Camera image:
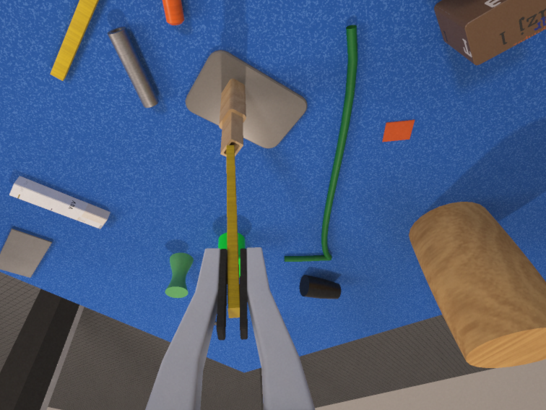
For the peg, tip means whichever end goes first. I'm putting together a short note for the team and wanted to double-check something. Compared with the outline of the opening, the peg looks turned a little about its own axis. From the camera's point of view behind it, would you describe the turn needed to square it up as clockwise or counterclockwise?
Clockwise
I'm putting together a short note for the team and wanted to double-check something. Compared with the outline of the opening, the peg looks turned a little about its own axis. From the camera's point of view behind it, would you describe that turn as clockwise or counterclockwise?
Counterclockwise
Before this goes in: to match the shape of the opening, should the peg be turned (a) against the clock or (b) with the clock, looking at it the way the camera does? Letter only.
b
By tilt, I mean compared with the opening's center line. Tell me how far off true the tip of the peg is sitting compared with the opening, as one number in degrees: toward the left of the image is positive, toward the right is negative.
2°
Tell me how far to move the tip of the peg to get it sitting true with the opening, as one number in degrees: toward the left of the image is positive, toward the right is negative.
-2°
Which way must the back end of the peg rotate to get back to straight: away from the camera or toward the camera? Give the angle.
Toward the camera, 3°
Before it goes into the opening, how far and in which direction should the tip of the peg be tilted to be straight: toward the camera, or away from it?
3° away from the camera
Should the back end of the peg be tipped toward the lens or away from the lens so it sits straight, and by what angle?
Toward the lens, 3°
